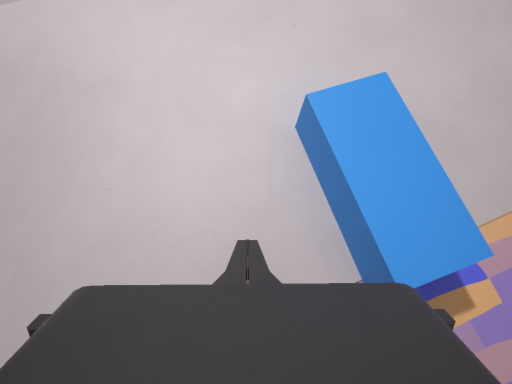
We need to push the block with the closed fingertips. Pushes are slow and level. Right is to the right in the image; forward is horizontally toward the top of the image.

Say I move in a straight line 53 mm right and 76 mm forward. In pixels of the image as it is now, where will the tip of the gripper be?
(329, 125)

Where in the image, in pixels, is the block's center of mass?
(375, 179)

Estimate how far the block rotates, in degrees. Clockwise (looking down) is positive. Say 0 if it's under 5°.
24

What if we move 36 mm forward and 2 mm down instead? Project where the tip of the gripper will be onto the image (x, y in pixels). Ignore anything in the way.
(248, 184)

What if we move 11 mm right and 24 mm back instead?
(266, 289)
